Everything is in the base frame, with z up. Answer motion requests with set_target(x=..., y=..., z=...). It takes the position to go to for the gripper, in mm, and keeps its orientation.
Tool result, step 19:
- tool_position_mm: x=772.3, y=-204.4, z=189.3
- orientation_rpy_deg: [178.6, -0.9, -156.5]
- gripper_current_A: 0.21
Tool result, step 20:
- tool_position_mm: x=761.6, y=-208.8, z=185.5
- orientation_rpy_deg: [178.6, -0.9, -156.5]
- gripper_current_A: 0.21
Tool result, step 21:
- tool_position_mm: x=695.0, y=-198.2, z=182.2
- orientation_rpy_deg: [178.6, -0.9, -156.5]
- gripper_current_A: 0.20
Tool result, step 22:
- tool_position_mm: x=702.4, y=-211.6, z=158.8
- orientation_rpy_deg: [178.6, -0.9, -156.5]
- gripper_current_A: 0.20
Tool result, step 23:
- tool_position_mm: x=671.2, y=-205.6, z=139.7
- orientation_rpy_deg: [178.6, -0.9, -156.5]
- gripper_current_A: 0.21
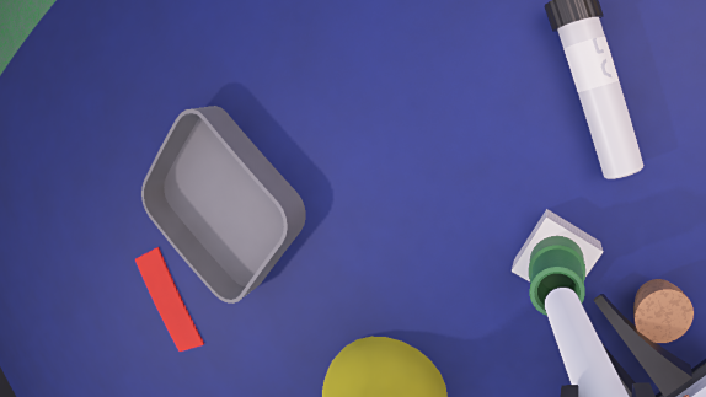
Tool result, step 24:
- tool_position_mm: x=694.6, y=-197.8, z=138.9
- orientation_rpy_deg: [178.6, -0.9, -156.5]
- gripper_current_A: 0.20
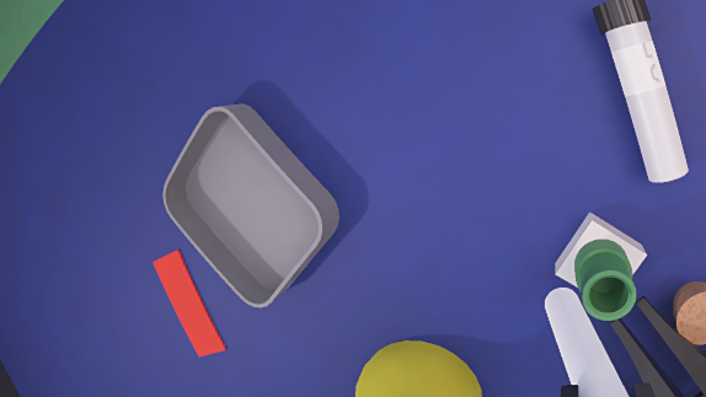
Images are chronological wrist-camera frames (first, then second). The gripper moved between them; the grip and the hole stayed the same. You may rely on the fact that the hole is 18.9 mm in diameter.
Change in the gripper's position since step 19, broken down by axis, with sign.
x=-77.7, y=6.6, z=-50.4
